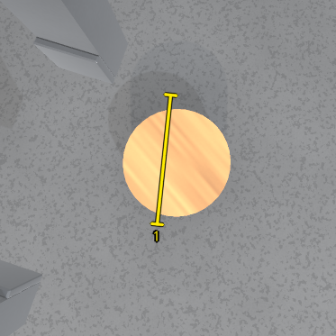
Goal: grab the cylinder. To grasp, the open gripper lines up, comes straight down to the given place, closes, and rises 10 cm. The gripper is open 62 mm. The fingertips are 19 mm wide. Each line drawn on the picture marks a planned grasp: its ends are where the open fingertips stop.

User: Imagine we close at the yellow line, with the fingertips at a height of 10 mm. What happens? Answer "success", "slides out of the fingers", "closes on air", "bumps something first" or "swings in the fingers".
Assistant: success
